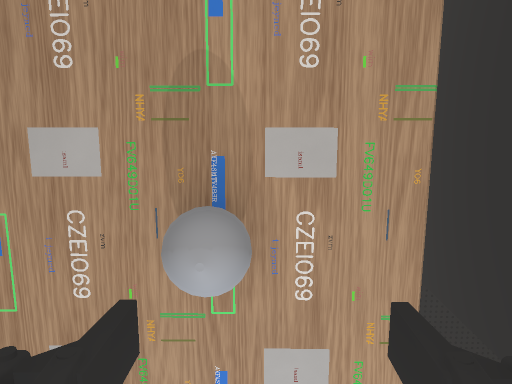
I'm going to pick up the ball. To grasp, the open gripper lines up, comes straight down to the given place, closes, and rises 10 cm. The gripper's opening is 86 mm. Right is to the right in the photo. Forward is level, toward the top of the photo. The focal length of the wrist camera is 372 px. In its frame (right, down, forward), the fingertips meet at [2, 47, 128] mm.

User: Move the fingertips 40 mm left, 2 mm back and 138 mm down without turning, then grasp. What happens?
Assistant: It's held firmly, and lifts cleanly.
